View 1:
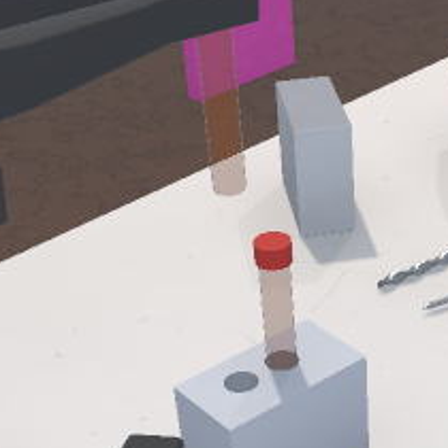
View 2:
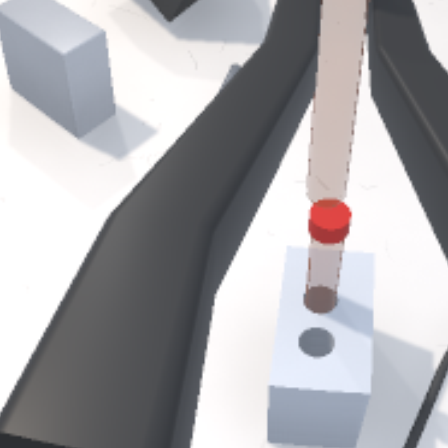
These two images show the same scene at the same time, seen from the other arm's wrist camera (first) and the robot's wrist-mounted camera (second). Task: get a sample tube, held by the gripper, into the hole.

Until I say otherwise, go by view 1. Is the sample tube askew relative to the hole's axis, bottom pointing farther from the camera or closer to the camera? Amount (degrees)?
0 degrees
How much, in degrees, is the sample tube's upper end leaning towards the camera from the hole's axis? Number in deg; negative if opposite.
0
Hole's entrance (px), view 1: (241, 381)
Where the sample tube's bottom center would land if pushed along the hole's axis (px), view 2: (311, 329)
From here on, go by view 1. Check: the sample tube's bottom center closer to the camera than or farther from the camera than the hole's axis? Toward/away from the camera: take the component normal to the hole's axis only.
Farther
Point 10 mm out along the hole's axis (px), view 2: (319, 323)
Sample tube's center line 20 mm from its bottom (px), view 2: (332, 128)
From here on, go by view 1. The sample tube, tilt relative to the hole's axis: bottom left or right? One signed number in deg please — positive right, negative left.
0
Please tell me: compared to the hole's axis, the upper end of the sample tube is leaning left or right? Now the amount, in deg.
0 degrees
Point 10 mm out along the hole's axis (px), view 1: (238, 352)
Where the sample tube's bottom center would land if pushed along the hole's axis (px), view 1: (248, 373)
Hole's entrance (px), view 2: (316, 342)
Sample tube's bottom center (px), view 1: (229, 188)
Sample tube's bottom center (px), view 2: (325, 194)
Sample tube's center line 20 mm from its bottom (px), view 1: (222, 113)
